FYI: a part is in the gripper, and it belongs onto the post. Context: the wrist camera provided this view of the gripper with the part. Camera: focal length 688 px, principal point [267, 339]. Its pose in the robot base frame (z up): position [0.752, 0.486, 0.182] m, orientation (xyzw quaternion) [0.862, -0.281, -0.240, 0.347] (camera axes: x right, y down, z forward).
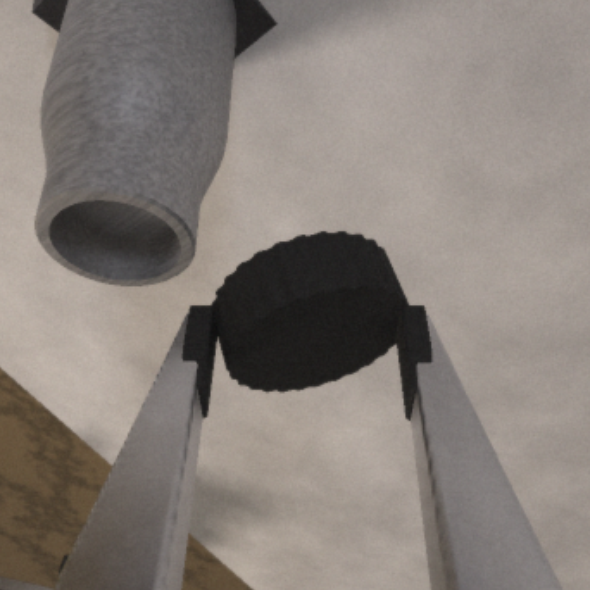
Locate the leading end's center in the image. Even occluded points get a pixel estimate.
[301, 292]

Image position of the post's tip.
[116, 243]

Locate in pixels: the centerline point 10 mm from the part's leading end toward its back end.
[314, 331]

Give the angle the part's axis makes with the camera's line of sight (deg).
58 deg

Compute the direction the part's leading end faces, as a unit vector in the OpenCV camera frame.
[-0.26, -0.83, 0.49]

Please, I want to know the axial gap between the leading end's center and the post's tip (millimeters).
7.5 mm

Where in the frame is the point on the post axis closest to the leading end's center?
[111, 272]

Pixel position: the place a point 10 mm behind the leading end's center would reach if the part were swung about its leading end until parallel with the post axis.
[301, 332]

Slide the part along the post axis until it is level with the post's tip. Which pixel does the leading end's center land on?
[301, 264]

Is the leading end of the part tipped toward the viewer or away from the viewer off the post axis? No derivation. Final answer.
Away

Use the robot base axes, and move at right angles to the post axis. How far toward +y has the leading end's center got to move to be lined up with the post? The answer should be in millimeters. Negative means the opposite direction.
30.4

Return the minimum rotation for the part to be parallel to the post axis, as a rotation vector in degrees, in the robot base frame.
[-11, -12, -4]

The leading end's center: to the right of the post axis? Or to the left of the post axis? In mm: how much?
Right, 40.4 mm

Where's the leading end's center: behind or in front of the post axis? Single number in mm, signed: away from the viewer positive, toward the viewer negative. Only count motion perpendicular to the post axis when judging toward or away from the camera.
0.7

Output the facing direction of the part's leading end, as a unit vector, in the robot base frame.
[-0.22, 0.44, -0.87]

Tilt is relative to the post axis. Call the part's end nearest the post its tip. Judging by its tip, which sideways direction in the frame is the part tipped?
Left

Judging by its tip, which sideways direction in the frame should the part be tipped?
Right

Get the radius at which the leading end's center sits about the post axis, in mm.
40.4 mm
